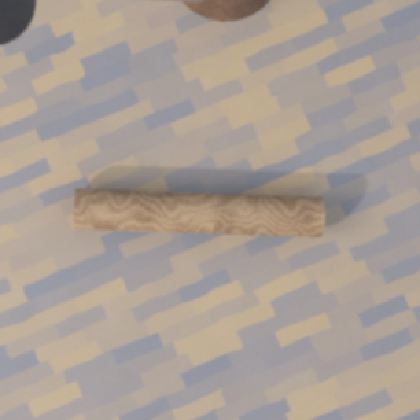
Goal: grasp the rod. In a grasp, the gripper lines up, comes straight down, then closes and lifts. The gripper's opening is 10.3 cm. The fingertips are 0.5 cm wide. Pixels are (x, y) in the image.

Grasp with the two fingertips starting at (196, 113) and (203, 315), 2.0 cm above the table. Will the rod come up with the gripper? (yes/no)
no
